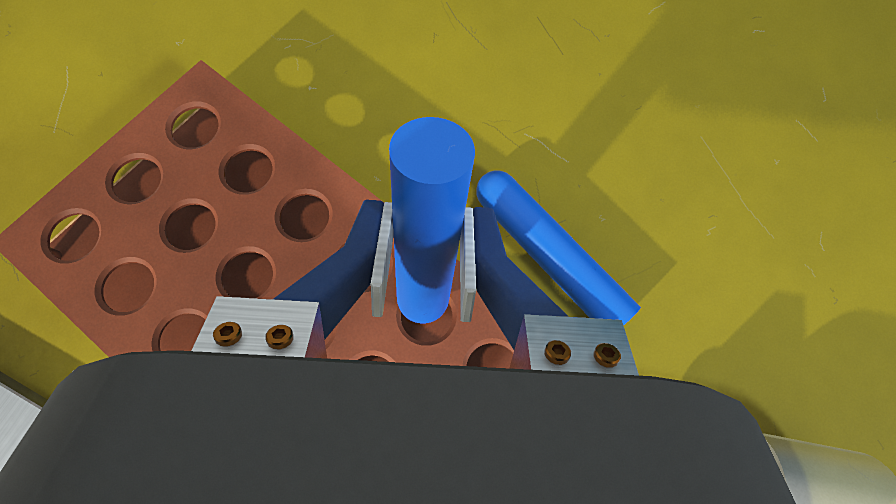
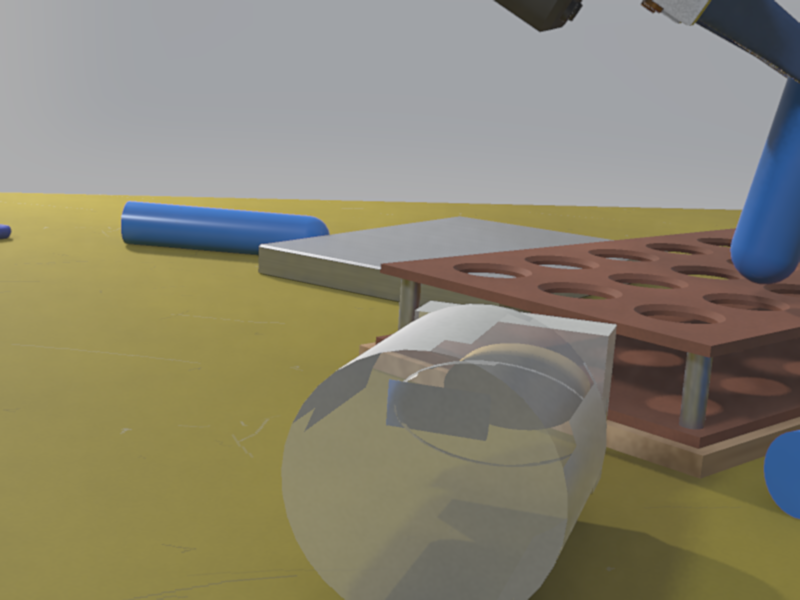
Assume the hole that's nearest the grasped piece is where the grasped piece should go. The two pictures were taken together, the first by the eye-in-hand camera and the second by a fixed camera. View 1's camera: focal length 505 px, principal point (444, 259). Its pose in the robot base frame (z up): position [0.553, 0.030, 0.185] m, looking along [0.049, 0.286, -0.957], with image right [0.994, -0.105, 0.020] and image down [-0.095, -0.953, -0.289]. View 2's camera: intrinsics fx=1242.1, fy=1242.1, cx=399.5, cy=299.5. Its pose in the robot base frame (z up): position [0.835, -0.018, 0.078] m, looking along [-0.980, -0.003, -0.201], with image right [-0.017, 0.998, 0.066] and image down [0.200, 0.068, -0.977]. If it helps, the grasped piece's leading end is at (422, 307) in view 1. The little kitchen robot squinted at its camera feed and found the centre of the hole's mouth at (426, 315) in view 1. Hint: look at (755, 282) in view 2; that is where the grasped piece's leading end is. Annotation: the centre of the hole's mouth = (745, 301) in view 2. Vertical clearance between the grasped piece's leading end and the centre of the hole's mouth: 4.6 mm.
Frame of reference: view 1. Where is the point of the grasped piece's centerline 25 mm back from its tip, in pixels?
(424, 271)
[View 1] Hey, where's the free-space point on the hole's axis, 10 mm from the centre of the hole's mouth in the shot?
(426, 309)
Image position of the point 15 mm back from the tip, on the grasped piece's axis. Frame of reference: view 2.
(776, 220)
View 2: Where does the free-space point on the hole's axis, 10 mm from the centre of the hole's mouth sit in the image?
(751, 259)
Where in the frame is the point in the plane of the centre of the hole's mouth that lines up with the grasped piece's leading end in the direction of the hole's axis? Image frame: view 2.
(752, 301)
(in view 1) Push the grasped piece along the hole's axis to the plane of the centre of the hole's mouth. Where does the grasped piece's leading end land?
(422, 309)
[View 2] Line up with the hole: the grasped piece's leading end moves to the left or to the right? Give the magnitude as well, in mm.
1.5 mm left
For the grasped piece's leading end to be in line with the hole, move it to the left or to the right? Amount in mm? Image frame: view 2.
1.5 mm left
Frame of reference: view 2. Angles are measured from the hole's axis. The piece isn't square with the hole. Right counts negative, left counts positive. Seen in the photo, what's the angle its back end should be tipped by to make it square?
11°
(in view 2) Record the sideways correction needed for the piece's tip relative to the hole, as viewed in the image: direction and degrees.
Right, 11°
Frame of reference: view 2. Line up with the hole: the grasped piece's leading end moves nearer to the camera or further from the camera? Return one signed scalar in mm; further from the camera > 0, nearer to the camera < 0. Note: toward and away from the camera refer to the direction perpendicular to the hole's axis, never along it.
-1.5
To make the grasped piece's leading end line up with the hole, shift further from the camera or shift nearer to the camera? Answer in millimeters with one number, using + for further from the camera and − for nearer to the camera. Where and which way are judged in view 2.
-1.5
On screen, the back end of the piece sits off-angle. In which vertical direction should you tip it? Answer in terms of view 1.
Down
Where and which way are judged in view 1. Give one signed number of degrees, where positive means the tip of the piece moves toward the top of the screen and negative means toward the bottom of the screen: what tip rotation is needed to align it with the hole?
11
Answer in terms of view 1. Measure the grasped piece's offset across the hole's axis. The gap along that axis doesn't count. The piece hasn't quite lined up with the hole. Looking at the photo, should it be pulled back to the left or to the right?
It should be pulled back to the right.
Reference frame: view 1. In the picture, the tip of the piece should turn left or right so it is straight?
right
